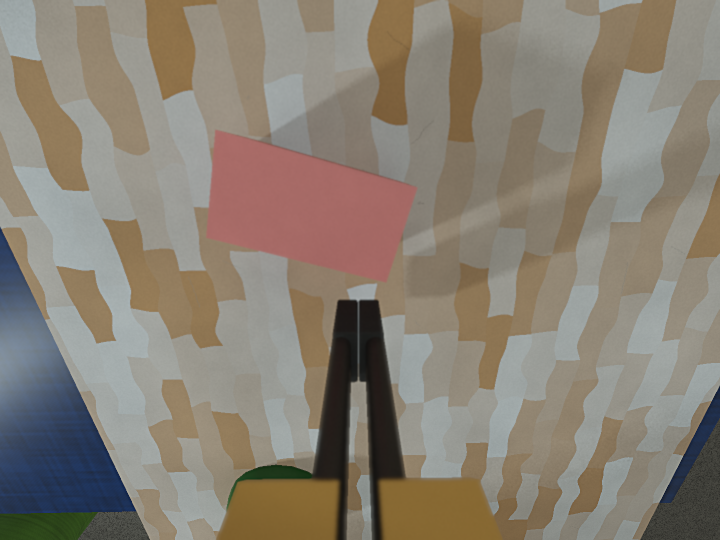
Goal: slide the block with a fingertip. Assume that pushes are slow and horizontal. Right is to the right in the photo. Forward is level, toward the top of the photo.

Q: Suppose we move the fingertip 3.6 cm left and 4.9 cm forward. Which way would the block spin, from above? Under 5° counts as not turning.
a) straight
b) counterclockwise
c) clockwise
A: c
